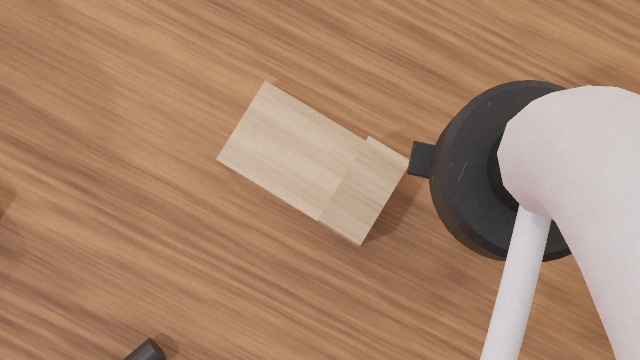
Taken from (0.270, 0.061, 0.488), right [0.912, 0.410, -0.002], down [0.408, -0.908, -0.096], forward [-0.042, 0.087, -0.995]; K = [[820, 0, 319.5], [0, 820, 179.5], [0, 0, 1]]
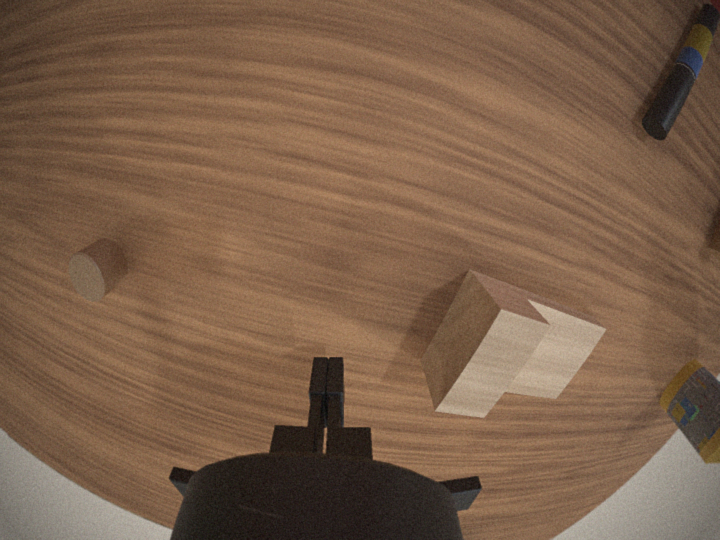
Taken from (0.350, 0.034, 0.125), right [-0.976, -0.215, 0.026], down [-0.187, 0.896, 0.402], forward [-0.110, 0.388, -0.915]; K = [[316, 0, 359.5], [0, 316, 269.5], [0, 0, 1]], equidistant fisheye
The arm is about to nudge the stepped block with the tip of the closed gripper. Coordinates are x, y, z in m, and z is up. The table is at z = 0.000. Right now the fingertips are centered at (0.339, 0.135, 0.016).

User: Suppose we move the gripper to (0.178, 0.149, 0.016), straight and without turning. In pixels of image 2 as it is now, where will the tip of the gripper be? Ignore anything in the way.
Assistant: (569, 407)

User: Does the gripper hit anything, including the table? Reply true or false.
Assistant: true

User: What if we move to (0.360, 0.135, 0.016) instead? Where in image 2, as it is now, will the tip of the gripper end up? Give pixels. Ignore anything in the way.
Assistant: (285, 367)

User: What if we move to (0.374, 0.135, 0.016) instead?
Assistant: (256, 361)

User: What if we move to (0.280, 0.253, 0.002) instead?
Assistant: (383, 478)

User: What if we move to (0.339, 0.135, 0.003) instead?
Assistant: (330, 358)

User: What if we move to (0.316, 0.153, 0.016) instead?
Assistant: (369, 405)
